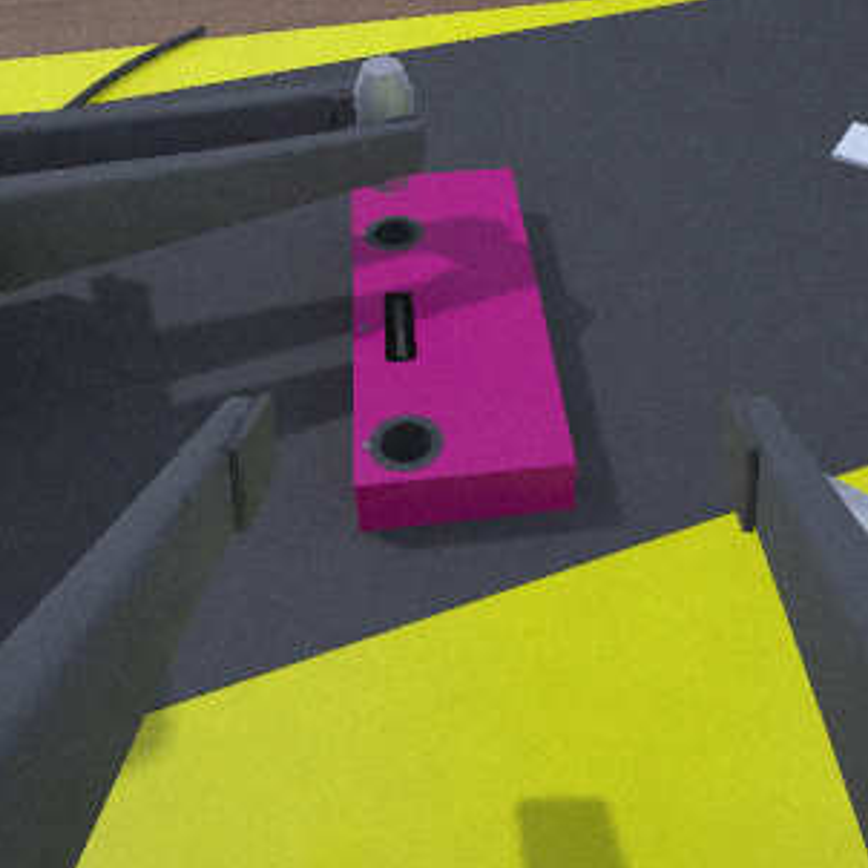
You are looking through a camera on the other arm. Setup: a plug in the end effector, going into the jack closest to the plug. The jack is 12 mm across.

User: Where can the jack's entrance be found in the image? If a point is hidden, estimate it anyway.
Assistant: (394, 232)
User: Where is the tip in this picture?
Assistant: (391, 185)
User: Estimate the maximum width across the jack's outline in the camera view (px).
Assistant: 42
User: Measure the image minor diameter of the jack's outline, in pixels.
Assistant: 25
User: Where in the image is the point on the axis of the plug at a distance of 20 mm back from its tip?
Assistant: (385, 123)
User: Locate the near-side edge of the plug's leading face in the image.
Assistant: (391, 194)
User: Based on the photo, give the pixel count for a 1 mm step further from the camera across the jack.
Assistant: 2.1
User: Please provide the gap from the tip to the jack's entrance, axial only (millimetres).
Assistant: 16
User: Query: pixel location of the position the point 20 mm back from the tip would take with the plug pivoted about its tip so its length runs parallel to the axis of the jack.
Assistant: (385, 123)
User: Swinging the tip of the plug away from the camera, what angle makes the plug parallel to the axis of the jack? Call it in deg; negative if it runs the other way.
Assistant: 0
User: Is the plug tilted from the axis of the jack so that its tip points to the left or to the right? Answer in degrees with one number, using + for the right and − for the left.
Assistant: 0
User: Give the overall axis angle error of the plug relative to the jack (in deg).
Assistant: 0
